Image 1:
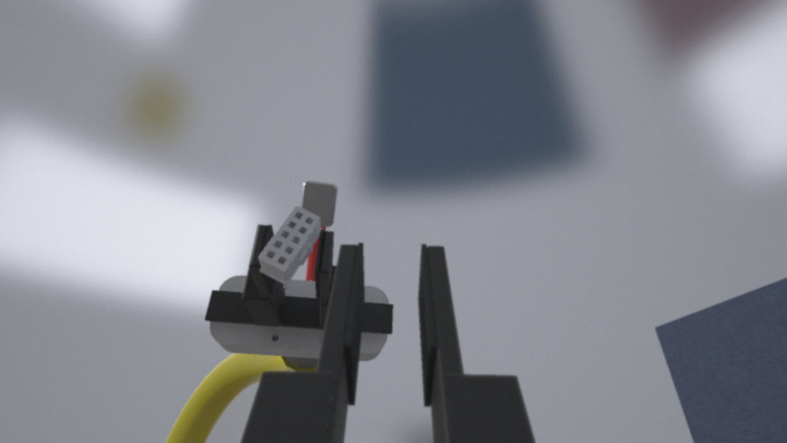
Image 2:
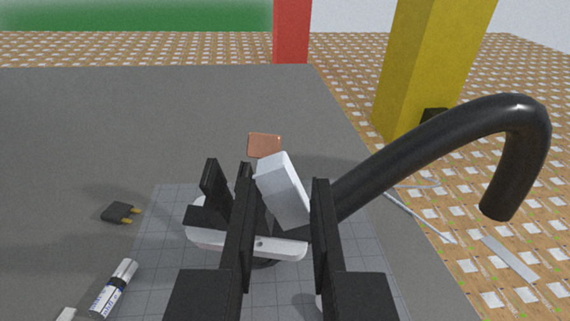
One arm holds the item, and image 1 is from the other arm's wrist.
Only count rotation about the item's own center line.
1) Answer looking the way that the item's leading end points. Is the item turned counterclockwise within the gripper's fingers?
Yes
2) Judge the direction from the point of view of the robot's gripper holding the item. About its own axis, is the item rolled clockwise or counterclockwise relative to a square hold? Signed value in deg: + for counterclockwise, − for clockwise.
24
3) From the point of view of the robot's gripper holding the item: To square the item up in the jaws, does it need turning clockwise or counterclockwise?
Clockwise
